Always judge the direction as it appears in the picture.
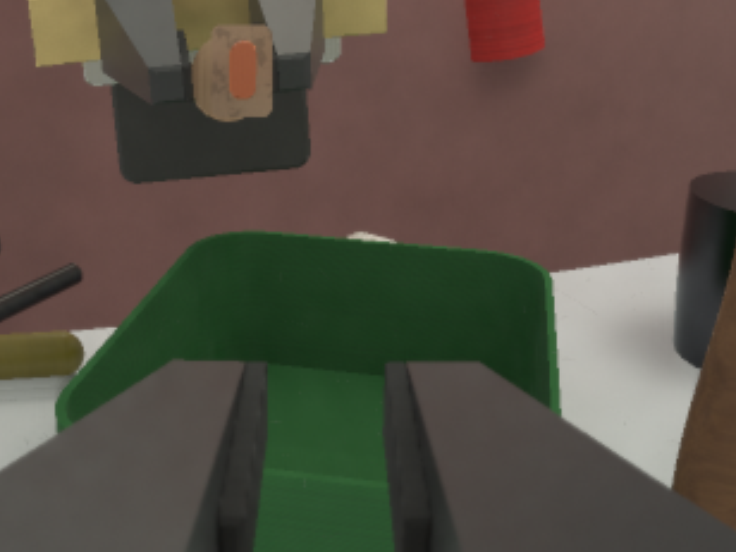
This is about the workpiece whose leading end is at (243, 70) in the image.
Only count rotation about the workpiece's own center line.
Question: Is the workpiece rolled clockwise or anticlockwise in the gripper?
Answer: Clockwise
